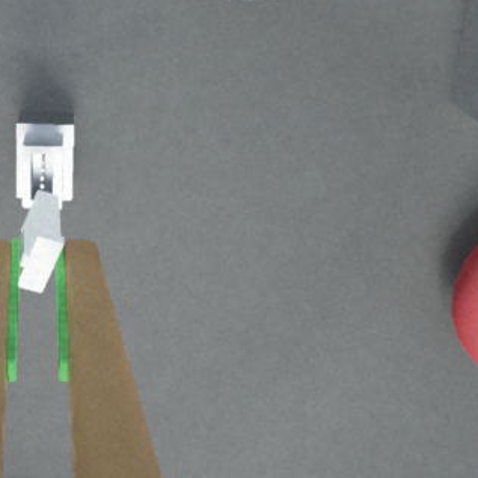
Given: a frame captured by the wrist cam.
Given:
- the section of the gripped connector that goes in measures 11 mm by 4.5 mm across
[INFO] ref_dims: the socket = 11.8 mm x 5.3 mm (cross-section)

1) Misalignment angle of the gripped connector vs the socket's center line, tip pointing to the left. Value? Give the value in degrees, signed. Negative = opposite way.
6
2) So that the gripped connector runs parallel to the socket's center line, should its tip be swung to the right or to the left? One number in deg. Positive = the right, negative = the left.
6
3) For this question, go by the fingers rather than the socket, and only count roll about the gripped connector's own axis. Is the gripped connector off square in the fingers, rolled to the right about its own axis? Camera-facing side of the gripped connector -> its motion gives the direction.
Yes
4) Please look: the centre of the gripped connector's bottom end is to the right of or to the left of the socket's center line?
Right
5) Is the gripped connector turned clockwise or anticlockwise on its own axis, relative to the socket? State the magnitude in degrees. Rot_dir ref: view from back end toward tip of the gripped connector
Clockwise, 19°
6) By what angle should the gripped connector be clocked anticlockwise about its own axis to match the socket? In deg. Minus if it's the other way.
19
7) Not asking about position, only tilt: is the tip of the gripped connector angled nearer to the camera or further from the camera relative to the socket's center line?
Nearer
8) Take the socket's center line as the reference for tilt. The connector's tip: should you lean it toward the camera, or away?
away
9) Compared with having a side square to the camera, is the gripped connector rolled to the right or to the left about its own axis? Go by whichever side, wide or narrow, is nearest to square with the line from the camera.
Right
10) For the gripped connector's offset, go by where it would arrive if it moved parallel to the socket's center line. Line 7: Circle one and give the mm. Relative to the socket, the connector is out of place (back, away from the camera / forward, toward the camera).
Back, away from the camera, 2.1 mm
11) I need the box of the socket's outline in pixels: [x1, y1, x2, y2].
[30, 153, 54, 201]
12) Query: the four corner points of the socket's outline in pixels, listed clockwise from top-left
(30, 153), (54, 154), (53, 201), (30, 200)
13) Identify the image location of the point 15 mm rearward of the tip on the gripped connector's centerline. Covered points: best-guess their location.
(39, 260)
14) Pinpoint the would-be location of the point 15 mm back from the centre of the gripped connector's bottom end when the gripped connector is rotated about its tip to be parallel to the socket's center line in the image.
(32, 253)
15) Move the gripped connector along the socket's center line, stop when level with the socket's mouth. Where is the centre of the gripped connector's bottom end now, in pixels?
(43, 186)
